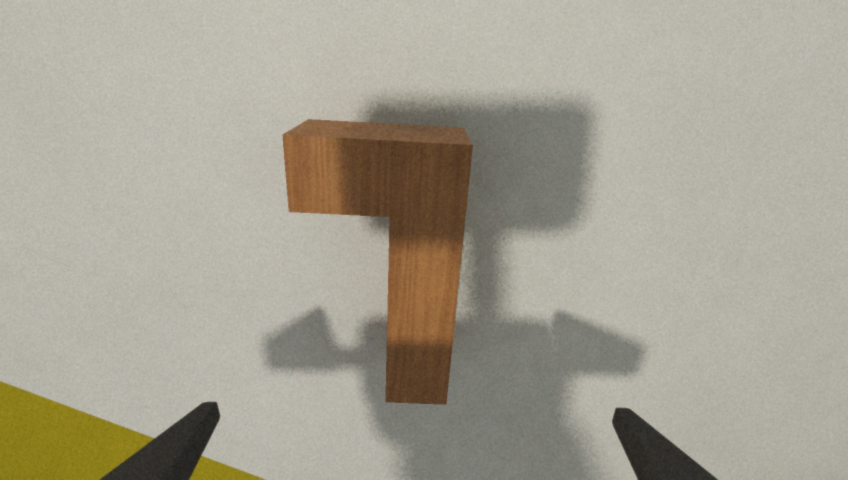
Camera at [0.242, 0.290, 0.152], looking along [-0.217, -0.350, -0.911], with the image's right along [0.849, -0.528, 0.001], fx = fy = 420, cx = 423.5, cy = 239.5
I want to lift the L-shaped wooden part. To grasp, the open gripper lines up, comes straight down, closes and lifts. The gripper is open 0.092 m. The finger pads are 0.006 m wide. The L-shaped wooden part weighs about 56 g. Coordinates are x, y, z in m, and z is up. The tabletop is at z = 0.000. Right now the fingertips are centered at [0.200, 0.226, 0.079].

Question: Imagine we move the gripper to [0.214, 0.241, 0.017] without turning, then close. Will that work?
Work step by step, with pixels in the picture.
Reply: Open fingertips: [295, 226] and [559, 231]
Their height above the table: 0.017 m
Way in: clear.
The fingers overlap it by 0.013 m from their tips.
Width at the pads: 0.023 m
Once gripped, the pads press on it head-on.
Weight: about 56 g
Center of mass: [406, 247], 0.010 m horizontally from the middle of where it's gripped
The pads can hold that.
Answer: Yes.
